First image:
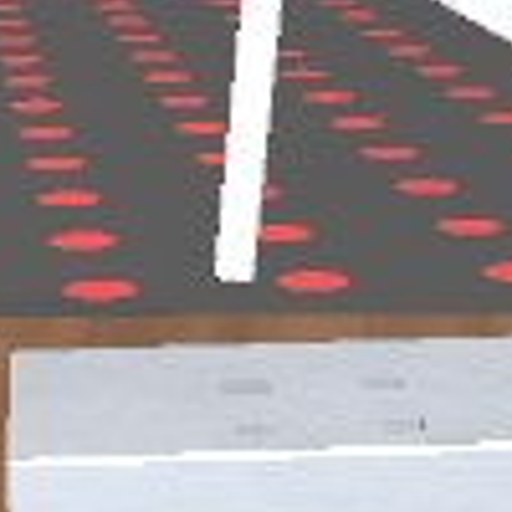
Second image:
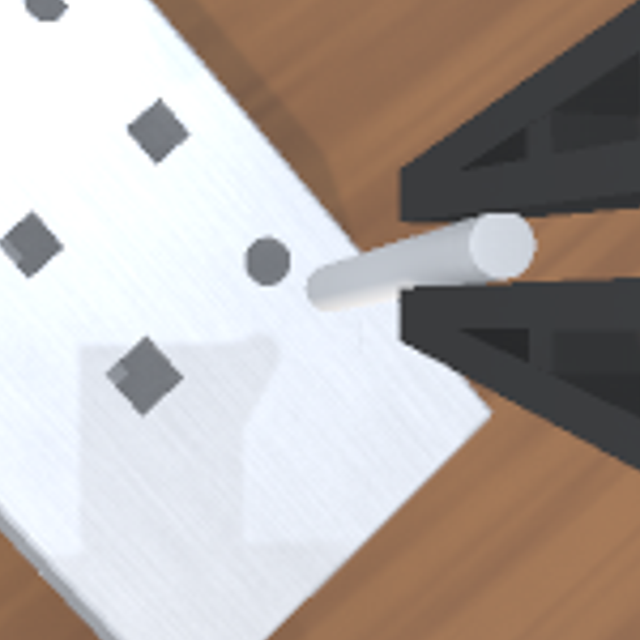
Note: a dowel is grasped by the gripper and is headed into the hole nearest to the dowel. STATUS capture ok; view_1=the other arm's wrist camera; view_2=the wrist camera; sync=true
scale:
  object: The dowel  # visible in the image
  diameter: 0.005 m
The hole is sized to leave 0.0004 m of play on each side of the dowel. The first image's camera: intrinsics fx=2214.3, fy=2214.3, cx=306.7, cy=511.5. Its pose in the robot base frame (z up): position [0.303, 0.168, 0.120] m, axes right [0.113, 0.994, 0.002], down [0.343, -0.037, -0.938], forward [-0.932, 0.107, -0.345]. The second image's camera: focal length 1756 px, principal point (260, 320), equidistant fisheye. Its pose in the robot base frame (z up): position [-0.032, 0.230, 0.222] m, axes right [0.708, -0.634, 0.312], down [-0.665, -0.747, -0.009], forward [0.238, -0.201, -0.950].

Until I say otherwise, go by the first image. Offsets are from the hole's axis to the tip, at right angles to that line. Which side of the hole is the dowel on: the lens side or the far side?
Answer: the far side

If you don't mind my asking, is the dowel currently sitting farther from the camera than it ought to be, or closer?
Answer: farther

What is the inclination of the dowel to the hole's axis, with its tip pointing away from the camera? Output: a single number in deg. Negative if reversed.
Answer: -6

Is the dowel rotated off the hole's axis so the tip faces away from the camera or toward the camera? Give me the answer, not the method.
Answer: toward

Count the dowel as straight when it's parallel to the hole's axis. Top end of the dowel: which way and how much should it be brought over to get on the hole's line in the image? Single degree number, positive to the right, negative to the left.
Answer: -6°

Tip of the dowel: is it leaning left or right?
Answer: Left.
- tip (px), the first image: (233, 277)
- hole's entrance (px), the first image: (257, 429)
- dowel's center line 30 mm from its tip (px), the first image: (257, 46)
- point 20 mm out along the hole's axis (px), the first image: (256, 284)
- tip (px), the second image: (328, 288)
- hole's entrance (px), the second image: (267, 261)
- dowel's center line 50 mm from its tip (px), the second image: (461, 255)
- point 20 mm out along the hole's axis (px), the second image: (327, 253)
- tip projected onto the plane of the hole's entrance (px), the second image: (267, 293)
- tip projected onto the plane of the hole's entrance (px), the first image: (235, 424)
